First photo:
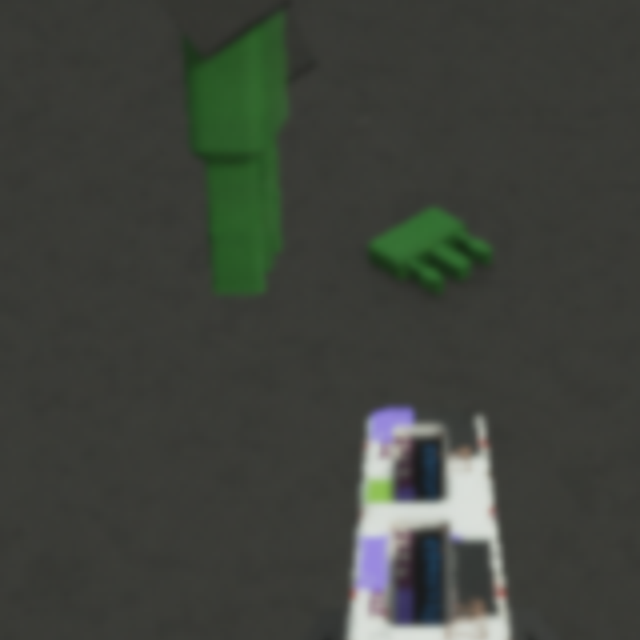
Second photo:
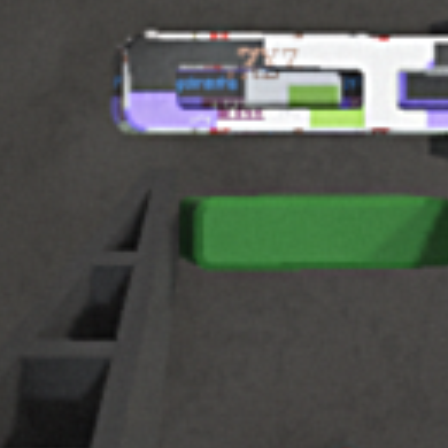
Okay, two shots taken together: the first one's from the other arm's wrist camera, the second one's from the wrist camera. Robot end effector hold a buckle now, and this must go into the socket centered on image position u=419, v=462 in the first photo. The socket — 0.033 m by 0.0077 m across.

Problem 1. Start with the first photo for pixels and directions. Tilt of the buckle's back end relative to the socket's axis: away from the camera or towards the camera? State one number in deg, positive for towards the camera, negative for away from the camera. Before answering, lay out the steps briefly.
If it were straight, the buckle would be seen about 79° from end-on
It's seen about 79° from end-on
Its back end leans 79 - 79 = 0°
=> 0
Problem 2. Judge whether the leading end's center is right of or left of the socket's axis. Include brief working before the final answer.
Leading end at (249, 269), socket at (419, 462)
Gap along the axis ≈ 25.0 mm
Pushed straight in, it lands at (259, 452)
Its miss has a component of 159.8 px left
Scale that way ≈ 7.43 px/mm
Offset = 159.8 / 7.43 = 21.5 mm
=> Left
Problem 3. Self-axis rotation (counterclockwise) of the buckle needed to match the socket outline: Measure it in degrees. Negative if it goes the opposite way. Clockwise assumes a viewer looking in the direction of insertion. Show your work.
Across its leading end, its midline runs from (225, 269) to (273, 269)
Matched to the socket, that would run from (225, 269) to (273, 269)
So it's rolled about 0°
=> 0
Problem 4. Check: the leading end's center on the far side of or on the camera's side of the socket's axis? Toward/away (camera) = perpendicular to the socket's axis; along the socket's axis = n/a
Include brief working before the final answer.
The first photo: leading end at (249, 269), socket at (419, 462)
The second photo: leading end at (274, 222), socket at (271, 88)
Let g be the gap along the axis, d the offset away from the first photo's camera, and s the offset to the right in the first photo
s ≈ -21.5 mm
In the first photo it looks 25.3 mm out along the axis: 0.95 g + 0.31 d + 0.02 s = 25.3
In the second photo it looks -4.0 mm out along the axis: 0.22 g - 0.96 d + 0.16 s = -4.0
Solving: g = 25.0 mm, d = 6.3 mm
=> Far side
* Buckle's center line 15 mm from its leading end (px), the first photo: (242, 150)
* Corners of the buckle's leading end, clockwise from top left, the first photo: (236, 248), (281, 247), (263, 292), (212, 293)
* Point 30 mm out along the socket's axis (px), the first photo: (416, 234)
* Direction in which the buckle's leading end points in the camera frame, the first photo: [0.02, 0.92, 0.40]
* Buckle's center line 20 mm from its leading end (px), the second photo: (305, 229)
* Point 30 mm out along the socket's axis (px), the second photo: (314, 78)
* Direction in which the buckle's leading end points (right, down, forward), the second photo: [-0.21, 0.00, 0.98]
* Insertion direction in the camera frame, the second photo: [-0.22, 0.00, 0.98]
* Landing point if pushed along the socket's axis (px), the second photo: (242, 216)
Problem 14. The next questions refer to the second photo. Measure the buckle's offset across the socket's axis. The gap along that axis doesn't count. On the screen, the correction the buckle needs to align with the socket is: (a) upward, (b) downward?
(a) upward
